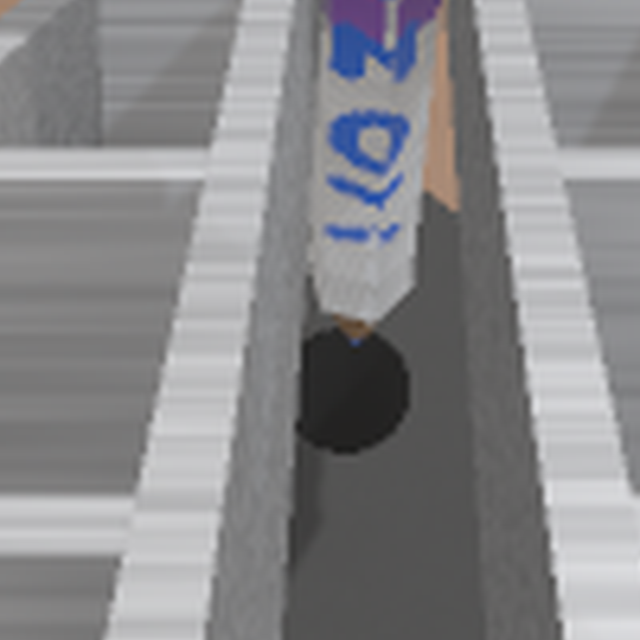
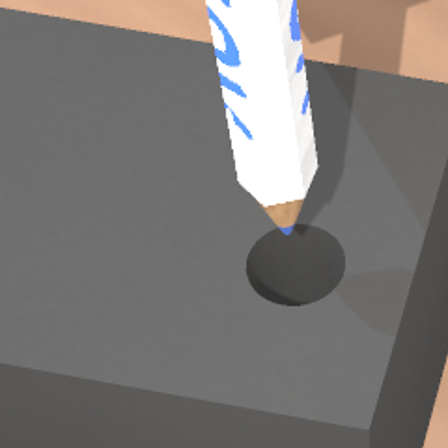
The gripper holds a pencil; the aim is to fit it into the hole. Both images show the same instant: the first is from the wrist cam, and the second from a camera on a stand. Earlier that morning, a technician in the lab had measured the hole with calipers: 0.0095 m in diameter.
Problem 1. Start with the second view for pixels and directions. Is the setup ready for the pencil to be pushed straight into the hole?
Yes. It's lined up and straight, so push it straight in.
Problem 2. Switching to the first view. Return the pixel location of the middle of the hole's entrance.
(346, 388)
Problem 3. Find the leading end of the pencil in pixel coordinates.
(355, 339)
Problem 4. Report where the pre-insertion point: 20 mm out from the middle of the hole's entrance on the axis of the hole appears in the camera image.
(341, 253)
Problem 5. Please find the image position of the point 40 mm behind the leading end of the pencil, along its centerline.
(377, 2)
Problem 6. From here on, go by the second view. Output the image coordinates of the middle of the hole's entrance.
(295, 264)
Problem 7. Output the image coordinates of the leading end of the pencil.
(287, 231)
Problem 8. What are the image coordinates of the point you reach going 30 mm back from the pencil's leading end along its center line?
(255, 28)
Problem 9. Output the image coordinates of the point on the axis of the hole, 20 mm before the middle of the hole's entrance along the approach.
(283, 134)
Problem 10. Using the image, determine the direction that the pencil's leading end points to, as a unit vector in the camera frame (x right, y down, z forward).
[-0.03, 0.65, 0.76]
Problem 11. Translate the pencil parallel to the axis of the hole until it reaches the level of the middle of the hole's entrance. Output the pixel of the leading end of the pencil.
(291, 271)
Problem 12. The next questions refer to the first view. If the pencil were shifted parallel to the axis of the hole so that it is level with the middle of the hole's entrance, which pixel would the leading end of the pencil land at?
(356, 380)
